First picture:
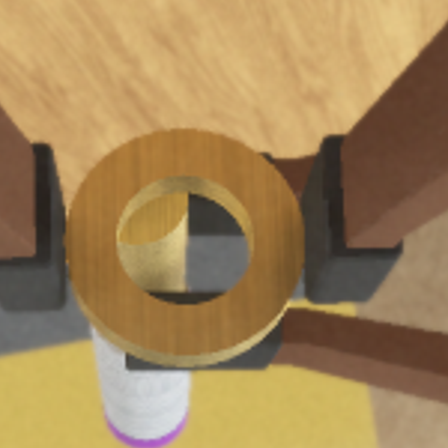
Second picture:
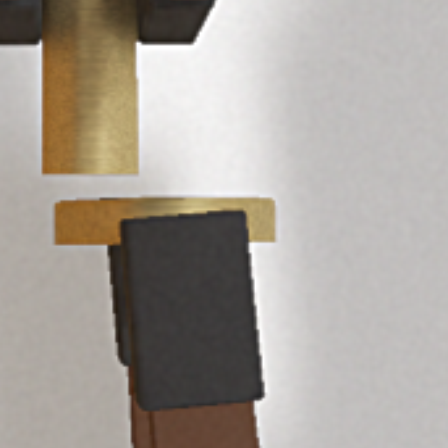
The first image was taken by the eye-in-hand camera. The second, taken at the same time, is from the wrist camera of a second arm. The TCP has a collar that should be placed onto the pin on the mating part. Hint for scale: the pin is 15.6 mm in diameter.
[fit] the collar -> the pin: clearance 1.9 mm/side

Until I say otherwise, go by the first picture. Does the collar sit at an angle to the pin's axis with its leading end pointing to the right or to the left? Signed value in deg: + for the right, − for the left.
-2

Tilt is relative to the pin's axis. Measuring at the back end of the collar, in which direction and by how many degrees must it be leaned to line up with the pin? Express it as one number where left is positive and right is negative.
+2°

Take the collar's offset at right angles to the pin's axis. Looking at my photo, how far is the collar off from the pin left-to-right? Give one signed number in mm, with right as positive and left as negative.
+6.8 mm

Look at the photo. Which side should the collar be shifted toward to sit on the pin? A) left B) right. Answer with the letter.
A

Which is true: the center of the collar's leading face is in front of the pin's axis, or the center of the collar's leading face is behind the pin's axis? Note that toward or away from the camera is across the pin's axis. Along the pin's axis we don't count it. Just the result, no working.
In front

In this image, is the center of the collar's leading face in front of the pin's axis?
Yes

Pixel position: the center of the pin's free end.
[136, 196]

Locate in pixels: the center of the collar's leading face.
[182, 254]

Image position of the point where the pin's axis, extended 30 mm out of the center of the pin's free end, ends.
[133, 106]

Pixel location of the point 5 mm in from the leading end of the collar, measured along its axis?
[184, 243]

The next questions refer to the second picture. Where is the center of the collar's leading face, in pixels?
[163, 200]

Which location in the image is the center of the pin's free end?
[90, 174]

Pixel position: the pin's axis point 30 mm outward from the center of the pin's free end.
[90, 365]

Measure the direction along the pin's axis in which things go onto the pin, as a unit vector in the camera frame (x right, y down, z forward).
[0.00, -1.00, 0.08]

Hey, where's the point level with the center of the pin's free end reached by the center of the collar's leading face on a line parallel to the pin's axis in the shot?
[163, 173]

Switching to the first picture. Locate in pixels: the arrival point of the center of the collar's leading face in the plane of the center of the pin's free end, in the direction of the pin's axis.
[182, 264]

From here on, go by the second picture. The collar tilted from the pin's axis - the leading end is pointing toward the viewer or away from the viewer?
Away
